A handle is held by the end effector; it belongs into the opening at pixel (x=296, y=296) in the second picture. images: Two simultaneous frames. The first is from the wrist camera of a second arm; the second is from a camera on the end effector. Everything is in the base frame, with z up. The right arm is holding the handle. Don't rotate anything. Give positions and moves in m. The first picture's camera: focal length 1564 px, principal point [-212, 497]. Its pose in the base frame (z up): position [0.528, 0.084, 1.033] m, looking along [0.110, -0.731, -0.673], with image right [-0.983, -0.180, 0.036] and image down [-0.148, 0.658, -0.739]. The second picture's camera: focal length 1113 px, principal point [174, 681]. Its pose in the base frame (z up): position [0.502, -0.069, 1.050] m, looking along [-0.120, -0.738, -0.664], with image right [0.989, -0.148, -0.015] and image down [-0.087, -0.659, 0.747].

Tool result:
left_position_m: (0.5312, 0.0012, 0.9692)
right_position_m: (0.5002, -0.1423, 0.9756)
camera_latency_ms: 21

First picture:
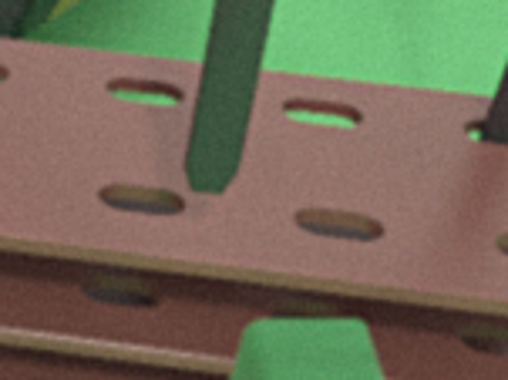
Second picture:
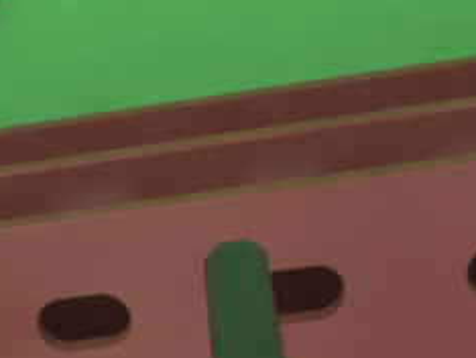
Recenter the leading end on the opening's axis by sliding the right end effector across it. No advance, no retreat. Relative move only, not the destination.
(0.0083, -0.0155, 0.0000)
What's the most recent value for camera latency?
21 ms
